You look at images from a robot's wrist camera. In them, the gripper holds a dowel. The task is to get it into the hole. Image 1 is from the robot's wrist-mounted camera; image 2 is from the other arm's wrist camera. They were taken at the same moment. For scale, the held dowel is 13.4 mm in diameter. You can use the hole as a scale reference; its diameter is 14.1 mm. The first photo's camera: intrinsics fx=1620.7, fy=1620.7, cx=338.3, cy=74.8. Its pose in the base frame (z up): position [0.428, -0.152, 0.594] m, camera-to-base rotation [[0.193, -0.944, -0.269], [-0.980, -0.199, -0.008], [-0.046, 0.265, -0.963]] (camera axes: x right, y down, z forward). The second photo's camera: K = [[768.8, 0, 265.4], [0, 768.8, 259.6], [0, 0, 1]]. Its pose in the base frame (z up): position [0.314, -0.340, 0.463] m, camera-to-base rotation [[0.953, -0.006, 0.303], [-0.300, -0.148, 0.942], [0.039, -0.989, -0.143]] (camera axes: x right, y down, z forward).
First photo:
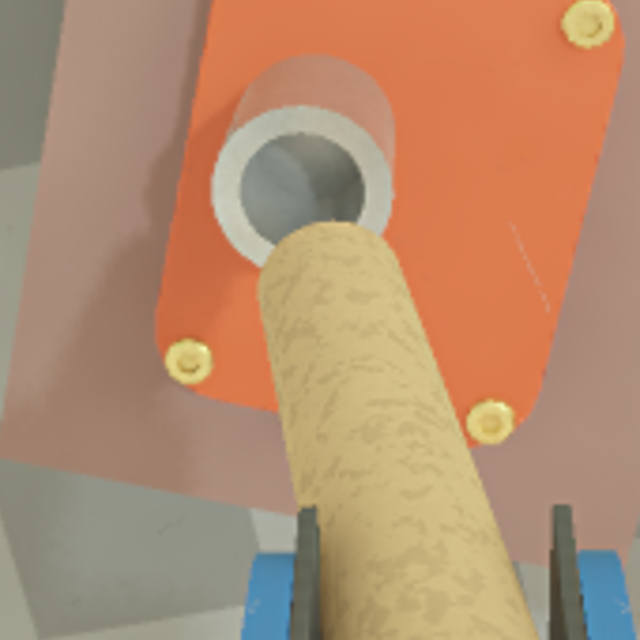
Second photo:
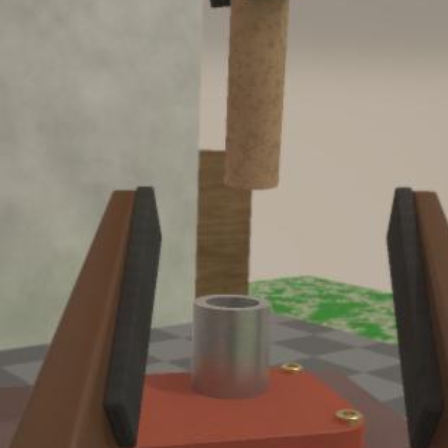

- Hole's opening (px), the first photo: [302, 192]
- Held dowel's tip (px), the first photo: [330, 286]
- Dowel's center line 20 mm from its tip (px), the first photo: [361, 400]
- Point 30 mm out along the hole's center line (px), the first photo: [280, 300]
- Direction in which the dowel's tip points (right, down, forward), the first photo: [-0.13, -0.34, 0.93]
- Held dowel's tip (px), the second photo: [251, 183]
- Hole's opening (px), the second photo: [232, 302]
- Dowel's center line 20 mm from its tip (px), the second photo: [255, 101]
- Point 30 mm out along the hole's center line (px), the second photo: [236, 185]
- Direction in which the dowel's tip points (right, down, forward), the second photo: [-0.05, 0.94, 0.33]
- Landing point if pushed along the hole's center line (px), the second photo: [246, 305]
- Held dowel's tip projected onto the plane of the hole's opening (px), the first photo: [344, 178]

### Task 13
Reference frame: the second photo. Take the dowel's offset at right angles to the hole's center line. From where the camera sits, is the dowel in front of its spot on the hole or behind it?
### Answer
in front

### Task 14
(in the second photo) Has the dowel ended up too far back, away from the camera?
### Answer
No

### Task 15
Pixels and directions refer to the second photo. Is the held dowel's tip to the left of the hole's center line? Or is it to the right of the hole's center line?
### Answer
Right

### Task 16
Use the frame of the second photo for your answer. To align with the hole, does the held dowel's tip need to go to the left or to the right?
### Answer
Left

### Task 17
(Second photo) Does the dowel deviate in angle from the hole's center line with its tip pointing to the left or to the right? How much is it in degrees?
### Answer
Left, 1°

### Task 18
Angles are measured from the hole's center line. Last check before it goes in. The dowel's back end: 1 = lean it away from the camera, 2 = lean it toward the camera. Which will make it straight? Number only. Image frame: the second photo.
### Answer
1

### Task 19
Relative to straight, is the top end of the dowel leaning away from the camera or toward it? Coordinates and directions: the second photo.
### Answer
It leans 11 degrees toward the camera.
